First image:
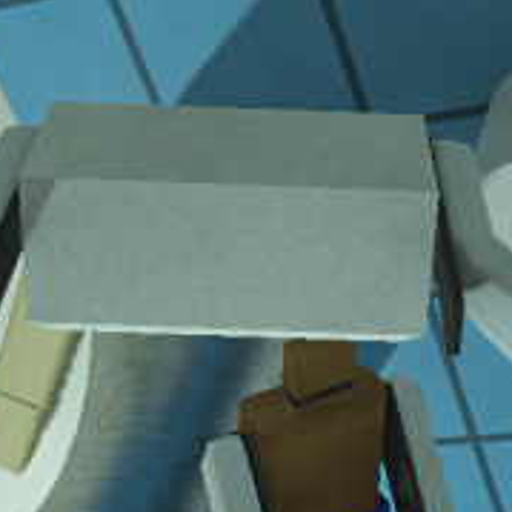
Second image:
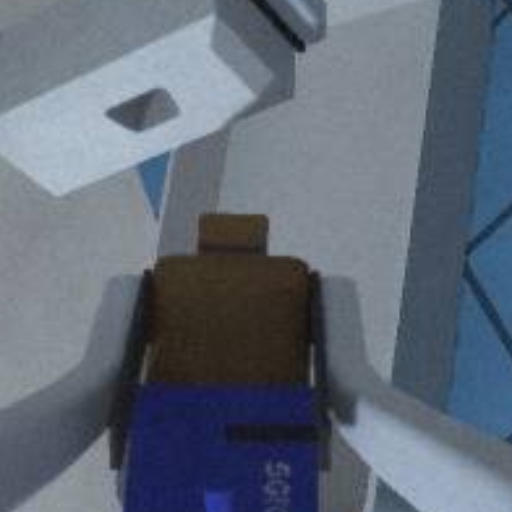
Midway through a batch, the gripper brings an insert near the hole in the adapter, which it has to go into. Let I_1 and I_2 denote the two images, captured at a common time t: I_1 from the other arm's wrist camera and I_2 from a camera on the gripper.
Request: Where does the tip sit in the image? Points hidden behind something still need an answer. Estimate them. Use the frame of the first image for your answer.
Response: (316,344)
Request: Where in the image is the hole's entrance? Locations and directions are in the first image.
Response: (268,309)
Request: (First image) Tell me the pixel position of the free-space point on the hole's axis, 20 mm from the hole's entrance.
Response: (262,485)
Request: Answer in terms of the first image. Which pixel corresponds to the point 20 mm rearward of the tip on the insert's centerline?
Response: (308,503)
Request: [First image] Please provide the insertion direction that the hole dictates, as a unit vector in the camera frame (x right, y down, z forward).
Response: [0.04, -0.92, -0.40]
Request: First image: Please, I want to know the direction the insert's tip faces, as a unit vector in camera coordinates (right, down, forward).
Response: [0.04, -0.93, -0.38]
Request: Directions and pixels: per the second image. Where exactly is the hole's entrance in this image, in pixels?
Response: (145,111)
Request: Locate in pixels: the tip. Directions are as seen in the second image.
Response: (234,224)
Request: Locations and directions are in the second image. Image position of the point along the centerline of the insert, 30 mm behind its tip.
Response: (223,488)
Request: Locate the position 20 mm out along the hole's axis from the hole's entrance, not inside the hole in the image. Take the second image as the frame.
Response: (132,268)
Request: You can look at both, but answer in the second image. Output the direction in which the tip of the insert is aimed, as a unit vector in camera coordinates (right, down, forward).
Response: [0.02, -0.82, 0.57]
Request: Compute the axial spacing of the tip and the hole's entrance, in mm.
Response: 11 mm
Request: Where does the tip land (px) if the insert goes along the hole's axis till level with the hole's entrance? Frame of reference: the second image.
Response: (236,146)
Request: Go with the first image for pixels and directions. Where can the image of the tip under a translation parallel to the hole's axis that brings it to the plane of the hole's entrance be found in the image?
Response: (321,253)
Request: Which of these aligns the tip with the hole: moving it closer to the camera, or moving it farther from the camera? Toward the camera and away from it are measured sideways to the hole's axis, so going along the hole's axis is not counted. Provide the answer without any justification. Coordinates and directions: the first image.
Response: closer
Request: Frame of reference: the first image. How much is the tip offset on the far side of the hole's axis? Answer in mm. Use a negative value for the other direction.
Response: 10
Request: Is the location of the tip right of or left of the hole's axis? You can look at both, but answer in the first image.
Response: right
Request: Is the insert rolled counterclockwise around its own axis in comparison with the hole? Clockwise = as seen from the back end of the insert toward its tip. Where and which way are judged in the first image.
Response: no
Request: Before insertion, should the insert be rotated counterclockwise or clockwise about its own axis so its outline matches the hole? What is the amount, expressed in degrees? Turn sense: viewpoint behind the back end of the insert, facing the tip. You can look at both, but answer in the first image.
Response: counterclockwise, 33°
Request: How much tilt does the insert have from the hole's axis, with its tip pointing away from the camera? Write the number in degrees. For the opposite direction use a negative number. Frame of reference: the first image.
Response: 1
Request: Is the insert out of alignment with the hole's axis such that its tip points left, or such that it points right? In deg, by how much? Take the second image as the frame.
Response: right, 1°
